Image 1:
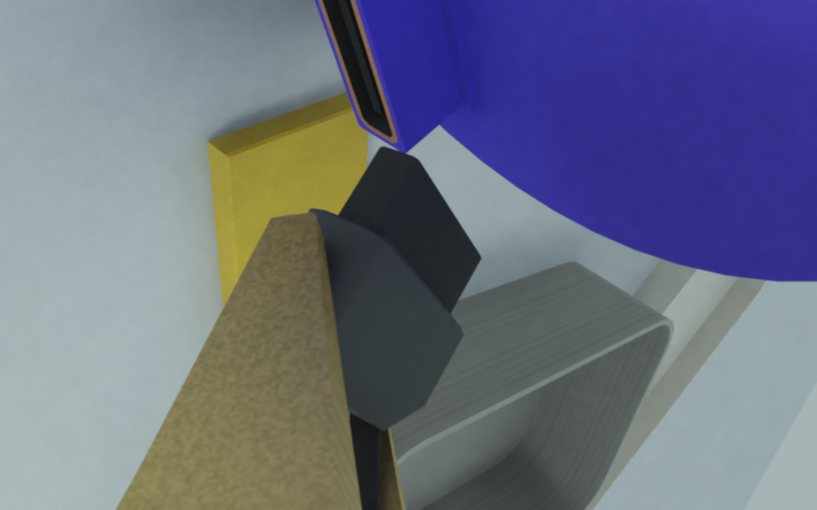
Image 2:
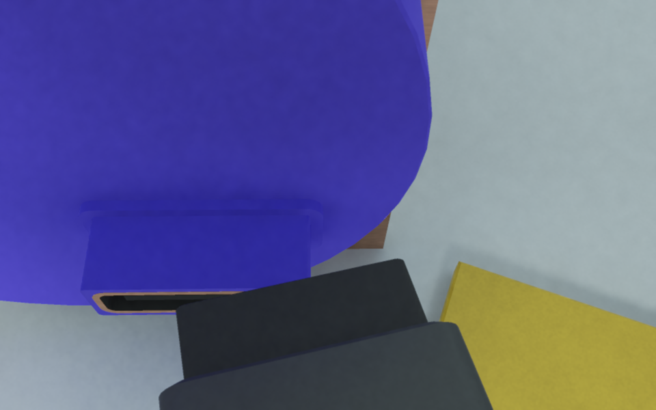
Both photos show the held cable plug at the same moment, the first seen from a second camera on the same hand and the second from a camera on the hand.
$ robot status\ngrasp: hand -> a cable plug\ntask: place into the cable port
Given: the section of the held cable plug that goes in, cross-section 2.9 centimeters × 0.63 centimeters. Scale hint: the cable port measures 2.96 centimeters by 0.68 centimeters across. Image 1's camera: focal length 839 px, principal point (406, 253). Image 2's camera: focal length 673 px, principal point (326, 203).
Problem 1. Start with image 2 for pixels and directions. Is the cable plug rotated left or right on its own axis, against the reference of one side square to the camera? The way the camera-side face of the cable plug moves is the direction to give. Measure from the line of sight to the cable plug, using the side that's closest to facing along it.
Right
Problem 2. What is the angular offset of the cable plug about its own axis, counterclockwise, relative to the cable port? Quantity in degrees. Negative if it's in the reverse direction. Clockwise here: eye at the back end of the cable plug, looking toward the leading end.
1
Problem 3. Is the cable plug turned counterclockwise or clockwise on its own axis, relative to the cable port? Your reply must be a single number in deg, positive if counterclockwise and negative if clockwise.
1
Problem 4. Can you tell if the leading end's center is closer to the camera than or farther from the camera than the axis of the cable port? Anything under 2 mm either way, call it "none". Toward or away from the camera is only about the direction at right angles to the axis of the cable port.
Closer
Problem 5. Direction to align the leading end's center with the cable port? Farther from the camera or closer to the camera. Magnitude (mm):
19 mm farther
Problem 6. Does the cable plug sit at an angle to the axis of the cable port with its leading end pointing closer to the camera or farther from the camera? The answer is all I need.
Farther
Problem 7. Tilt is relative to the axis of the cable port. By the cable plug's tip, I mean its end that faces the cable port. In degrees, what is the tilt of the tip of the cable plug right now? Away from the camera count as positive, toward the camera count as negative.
+13°
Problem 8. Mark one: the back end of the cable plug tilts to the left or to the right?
right
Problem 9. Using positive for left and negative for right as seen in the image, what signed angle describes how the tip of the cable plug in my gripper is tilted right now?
11°
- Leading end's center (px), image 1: (435, 206)
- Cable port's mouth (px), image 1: (354, 54)
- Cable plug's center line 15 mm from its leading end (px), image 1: (381, 300)
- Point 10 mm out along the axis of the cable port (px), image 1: (299, 97)
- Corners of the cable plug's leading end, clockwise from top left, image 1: (377, 143), (418, 156), (484, 259), (449, 245)
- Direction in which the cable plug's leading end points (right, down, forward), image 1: [0.49, -0.84, 0.23]
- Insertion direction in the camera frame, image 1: [0.70, -0.64, 0.30]
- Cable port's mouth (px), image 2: (200, 302)
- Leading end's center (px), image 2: (293, 293)
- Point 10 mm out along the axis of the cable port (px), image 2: (195, 367)
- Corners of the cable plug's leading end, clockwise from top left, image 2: (173, 305), (404, 255), (401, 282), (183, 331)
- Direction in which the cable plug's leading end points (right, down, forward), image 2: [-0.24, -0.74, 0.62]
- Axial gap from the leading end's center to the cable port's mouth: 6 mm
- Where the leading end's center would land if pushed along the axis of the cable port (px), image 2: (293, 253)
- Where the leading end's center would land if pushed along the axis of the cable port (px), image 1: (463, 181)
